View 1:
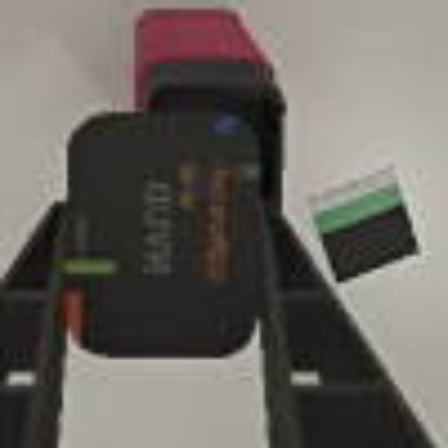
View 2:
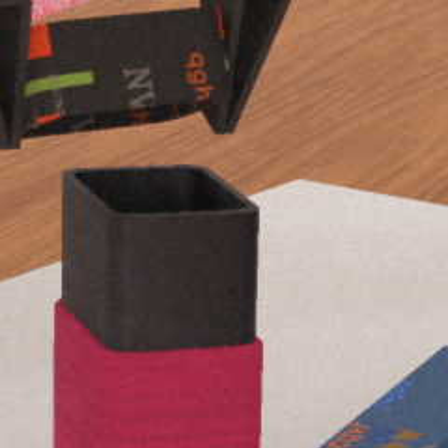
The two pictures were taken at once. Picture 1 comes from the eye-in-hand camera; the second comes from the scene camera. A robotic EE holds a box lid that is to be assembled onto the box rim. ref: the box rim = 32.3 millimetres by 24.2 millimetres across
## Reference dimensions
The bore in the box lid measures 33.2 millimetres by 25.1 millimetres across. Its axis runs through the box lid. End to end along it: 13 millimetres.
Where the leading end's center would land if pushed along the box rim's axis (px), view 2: (112, 201)
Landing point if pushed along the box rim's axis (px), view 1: (163, 207)
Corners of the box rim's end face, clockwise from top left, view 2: (56, 168), (202, 163), (266, 211), (112, 218)
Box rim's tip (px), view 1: (215, 174)
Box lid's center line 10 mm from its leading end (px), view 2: (103, 53)
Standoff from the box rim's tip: 12.8 mm
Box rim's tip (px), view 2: (159, 189)
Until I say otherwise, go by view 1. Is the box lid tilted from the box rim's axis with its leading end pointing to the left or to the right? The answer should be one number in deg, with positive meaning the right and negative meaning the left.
1
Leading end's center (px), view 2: (113, 119)
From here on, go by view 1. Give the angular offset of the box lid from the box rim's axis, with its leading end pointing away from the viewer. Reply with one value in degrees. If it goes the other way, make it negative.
19
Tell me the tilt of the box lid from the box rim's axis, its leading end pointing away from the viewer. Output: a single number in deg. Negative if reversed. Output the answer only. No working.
19
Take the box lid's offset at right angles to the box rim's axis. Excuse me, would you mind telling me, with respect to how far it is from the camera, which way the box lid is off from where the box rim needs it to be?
Too far from the camera
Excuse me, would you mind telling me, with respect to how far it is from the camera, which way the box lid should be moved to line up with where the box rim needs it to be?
Nearer the camera
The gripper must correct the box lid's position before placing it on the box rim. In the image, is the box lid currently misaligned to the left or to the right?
To the left
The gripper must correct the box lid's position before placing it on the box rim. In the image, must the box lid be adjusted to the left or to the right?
To the right
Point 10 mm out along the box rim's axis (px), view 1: (220, 192)
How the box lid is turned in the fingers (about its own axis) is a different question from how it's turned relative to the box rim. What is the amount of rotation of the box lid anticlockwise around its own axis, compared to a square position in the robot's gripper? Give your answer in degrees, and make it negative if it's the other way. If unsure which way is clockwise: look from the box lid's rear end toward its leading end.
0
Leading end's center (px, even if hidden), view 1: (165, 233)
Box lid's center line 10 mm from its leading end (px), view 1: (163, 235)
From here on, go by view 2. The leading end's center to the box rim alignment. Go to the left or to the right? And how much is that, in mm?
Right, 7.1 mm
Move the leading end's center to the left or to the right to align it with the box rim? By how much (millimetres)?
Right, 7.1 mm
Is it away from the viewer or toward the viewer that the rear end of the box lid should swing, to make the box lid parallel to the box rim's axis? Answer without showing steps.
Toward
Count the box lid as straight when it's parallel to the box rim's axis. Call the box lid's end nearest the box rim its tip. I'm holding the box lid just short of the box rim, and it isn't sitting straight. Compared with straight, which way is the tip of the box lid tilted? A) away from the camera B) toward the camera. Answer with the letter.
B
